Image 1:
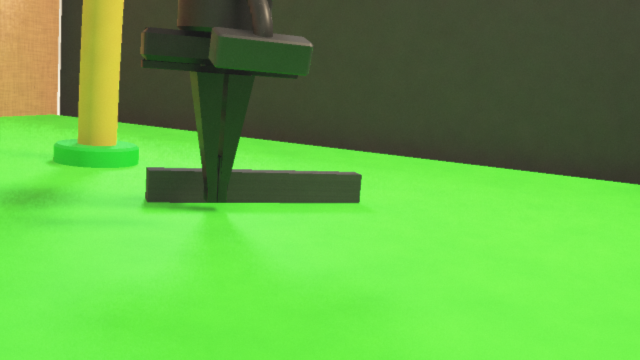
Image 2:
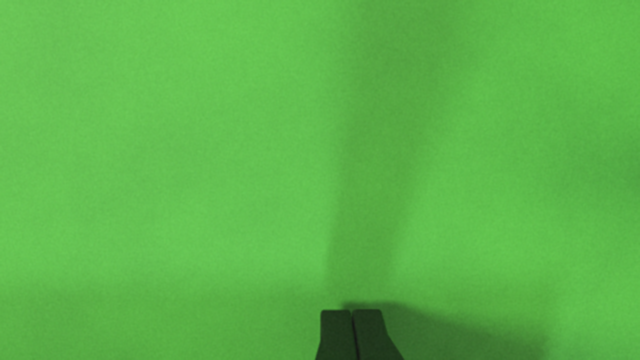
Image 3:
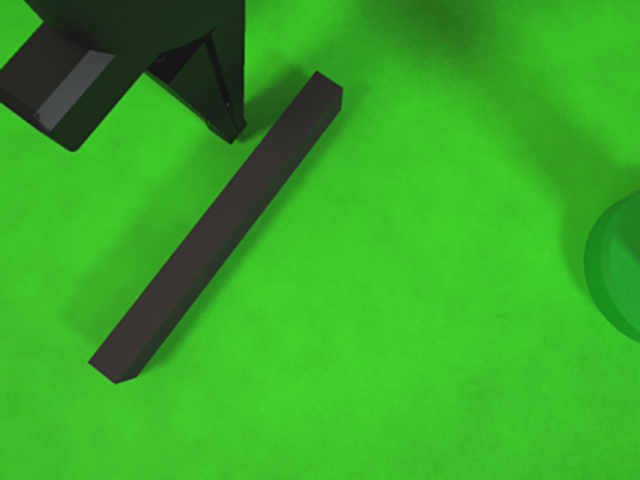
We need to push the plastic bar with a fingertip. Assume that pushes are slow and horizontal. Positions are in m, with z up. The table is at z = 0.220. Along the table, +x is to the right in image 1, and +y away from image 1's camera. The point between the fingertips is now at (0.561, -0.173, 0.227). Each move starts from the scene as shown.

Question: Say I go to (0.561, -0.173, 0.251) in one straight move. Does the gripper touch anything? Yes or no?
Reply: No

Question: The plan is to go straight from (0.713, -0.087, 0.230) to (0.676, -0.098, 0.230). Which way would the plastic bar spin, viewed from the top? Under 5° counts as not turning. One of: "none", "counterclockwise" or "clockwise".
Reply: none

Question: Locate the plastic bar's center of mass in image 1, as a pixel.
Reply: (257, 186)

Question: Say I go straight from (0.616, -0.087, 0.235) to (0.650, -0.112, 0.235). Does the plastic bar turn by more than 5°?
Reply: Yes.

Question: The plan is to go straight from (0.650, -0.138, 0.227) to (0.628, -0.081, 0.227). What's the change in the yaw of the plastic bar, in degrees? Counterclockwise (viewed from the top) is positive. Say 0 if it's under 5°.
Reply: 24

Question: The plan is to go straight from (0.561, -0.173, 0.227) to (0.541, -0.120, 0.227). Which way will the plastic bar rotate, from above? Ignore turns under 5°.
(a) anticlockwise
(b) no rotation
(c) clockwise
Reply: c

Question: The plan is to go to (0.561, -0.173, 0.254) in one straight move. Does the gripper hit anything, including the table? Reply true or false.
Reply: false

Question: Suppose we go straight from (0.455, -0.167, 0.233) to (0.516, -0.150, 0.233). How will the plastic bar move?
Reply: It slides along with almost no turn.

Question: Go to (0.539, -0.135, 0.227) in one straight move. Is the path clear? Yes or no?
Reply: No

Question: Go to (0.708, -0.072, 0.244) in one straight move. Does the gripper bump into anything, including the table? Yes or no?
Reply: Yes
